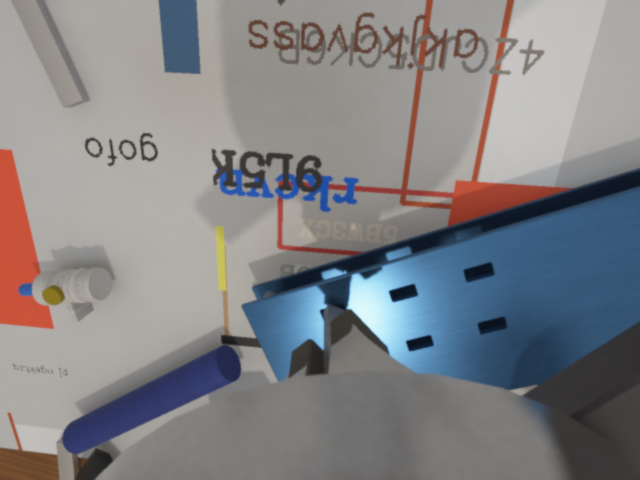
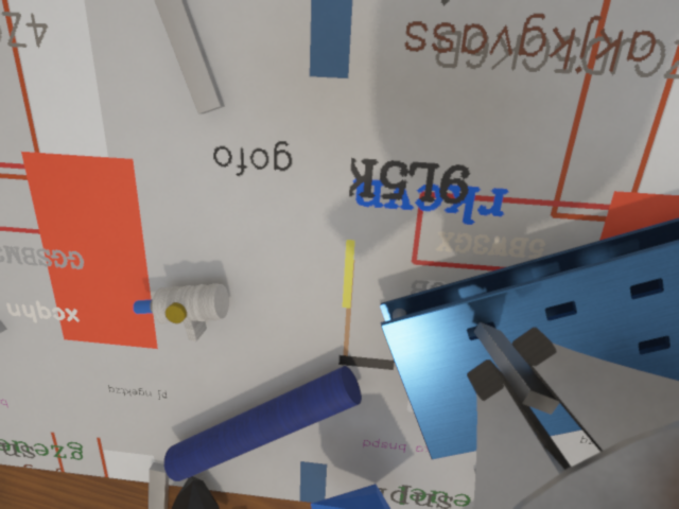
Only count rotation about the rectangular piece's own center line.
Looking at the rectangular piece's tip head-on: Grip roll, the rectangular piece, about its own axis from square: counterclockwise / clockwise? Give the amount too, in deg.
25.7 degrees clockwise
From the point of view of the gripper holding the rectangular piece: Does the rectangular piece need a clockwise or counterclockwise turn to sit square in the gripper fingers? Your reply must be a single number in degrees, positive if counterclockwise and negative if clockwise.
-25.7
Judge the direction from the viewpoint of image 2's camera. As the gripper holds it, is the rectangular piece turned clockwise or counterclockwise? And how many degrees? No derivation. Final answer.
25.7 degrees counterclockwise
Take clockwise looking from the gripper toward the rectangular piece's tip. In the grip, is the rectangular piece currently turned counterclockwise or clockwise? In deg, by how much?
25.7 degrees counterclockwise
